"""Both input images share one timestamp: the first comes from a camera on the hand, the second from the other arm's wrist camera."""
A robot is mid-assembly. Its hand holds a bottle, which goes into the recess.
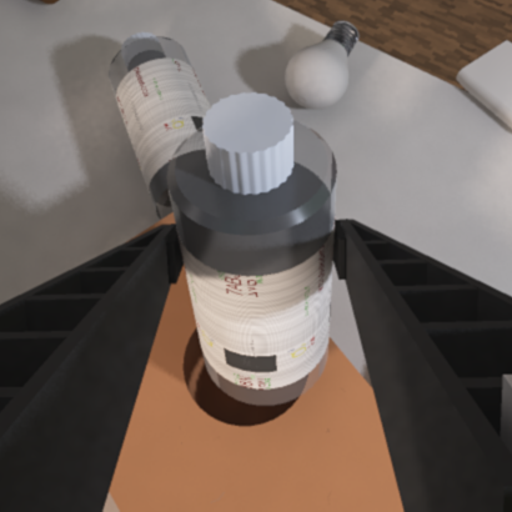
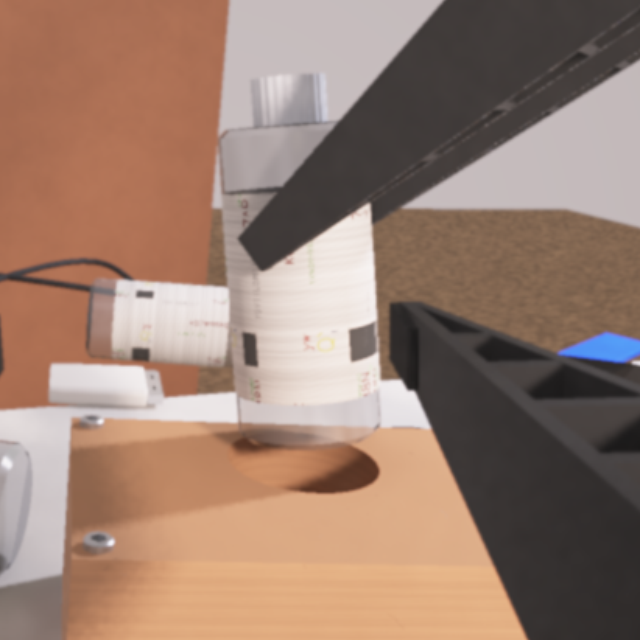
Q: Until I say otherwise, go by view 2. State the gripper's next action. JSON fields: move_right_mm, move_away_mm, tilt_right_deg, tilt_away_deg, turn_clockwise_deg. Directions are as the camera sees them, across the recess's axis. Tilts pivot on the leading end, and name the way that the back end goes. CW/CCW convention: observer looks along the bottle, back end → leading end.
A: {"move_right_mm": -0.9, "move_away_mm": -6.6, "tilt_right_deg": 10, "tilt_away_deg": -5, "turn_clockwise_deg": 0}
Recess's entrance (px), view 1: (246, 361)
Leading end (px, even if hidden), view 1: (265, 350)
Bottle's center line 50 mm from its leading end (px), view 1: (257, 247)
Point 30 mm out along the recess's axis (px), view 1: (236, 325)
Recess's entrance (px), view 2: (302, 460)
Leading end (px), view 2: (309, 431)
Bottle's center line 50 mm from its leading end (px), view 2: (297, 242)
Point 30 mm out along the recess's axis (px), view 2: (315, 349)
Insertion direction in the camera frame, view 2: [-0.08, 0.97, 0.22]
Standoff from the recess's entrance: 5.5 mm
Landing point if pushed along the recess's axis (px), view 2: (307, 451)
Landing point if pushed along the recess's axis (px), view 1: (266, 356)
